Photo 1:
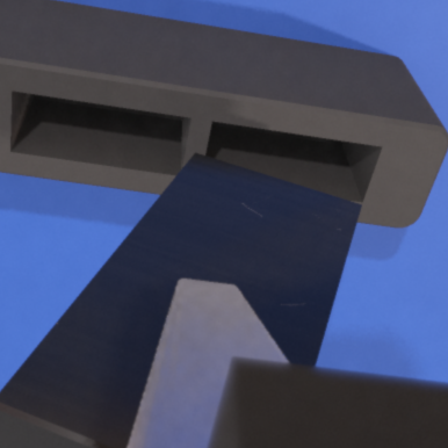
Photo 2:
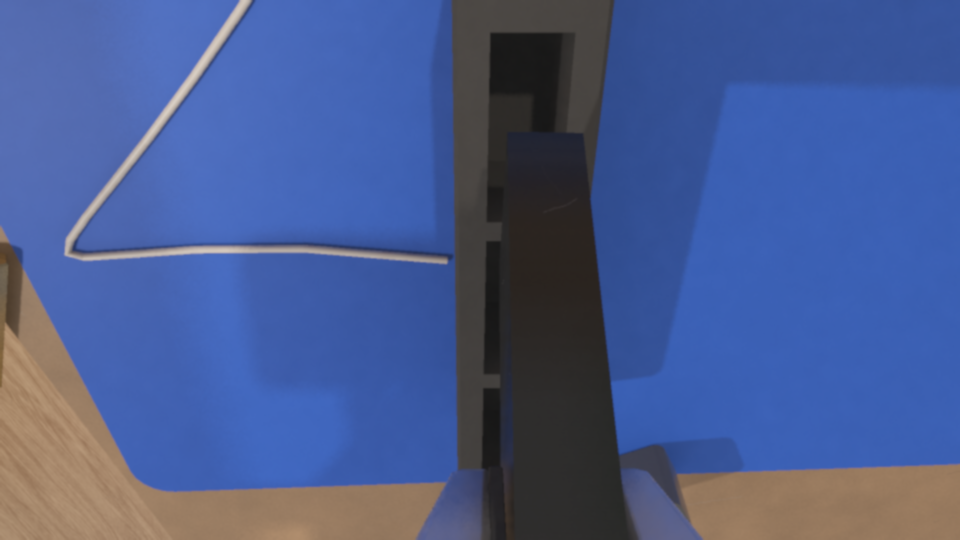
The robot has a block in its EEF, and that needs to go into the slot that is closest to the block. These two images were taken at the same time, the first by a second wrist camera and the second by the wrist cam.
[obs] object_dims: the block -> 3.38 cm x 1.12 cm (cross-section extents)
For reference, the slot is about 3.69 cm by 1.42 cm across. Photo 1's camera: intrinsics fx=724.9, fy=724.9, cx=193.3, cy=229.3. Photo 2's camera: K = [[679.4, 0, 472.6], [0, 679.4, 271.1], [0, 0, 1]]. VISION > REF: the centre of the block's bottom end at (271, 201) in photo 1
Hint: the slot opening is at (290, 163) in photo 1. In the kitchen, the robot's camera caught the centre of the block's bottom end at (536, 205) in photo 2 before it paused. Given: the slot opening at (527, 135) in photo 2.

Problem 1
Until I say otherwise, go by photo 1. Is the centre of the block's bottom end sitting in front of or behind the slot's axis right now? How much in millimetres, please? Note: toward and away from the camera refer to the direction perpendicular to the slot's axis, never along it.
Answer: In front, 1.5 mm
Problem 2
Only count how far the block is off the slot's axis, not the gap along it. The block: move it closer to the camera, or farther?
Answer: Farther
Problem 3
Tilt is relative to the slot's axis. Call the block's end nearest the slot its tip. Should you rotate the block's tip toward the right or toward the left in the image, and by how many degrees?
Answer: Toward the left, 17°
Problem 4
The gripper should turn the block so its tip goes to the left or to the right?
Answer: So the tip goes to the left.
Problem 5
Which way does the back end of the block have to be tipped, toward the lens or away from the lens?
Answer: Away from the lens
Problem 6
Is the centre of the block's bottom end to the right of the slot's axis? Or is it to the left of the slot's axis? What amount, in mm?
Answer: Left, 5.3 mm
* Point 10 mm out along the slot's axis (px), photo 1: (295, 187)
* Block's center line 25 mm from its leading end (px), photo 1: (236, 266)
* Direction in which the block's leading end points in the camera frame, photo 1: [0.32, -0.48, 0.82]
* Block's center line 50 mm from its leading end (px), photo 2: (550, 507)
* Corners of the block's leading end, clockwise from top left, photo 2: (511, 132), (578, 133), (555, 262), (502, 261)
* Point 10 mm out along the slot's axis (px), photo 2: (531, 160)
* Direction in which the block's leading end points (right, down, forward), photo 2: [0.02, -0.82, 0.58]
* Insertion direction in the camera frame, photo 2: [-0.01, -0.58, 0.81]
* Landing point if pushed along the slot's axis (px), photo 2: (529, 163)
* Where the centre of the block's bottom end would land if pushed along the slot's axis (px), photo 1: (264, 162)
